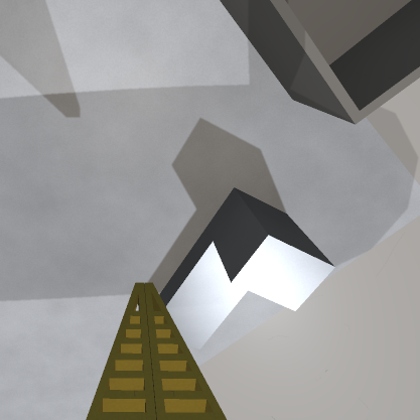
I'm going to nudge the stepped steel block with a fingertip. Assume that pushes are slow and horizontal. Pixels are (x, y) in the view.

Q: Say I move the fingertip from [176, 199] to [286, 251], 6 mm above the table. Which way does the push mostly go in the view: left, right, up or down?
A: right

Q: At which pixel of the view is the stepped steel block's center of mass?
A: [233, 266]

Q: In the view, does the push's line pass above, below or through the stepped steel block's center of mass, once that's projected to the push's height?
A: Above it

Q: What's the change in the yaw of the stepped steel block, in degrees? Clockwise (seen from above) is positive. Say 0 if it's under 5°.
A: 56
